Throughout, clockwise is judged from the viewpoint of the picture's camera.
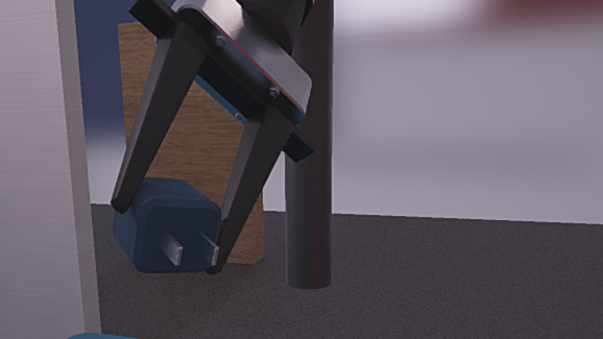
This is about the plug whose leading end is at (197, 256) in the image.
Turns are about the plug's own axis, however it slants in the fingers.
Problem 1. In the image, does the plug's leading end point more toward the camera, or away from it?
Toward
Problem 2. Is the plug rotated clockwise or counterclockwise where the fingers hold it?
Counterclockwise
